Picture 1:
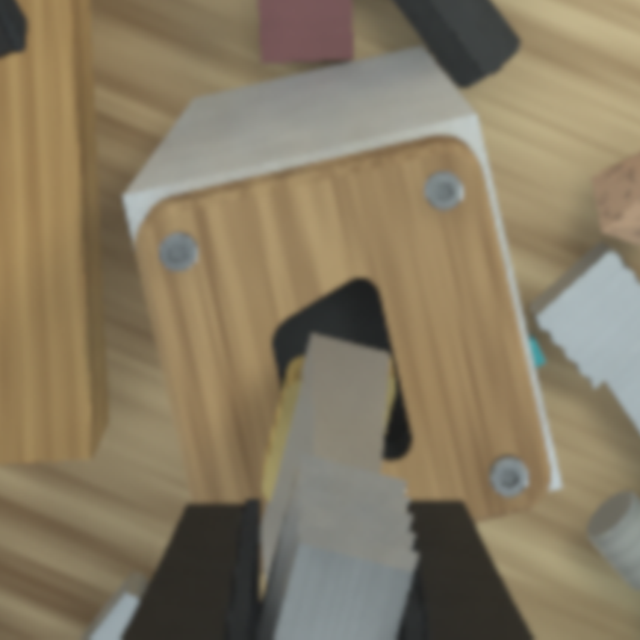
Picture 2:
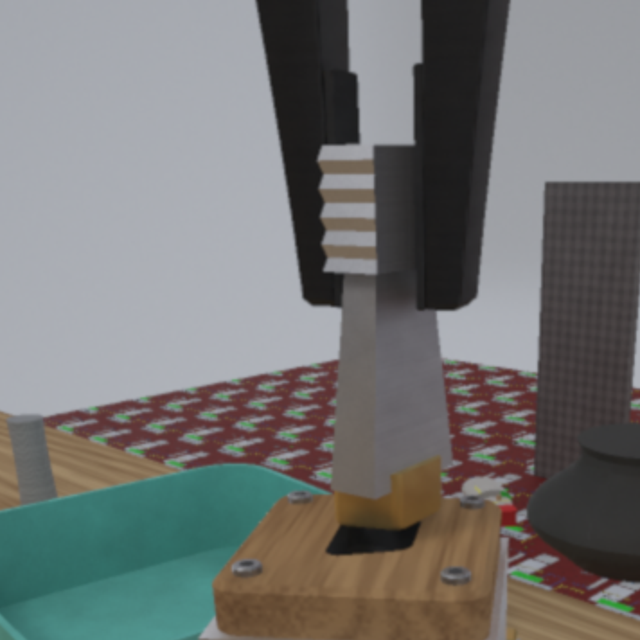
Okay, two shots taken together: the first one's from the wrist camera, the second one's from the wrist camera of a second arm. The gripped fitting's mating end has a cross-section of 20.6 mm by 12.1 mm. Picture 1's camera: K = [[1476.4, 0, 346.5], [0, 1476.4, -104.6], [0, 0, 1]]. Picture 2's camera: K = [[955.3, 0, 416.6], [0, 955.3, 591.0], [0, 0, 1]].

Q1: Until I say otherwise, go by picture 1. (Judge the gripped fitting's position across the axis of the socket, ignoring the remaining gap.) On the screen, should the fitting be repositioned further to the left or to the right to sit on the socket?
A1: It should be repositioned further to the right.

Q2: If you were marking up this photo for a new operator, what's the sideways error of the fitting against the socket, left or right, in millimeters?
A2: Left, 2 mm

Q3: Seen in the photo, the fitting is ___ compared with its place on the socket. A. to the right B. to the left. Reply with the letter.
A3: B

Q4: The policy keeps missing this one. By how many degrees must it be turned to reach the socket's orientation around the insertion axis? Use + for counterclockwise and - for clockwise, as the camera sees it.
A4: 28°

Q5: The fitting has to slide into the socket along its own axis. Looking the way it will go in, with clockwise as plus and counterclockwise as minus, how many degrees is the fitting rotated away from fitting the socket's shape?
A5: +28°

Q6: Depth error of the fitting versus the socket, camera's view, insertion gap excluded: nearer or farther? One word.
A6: farther
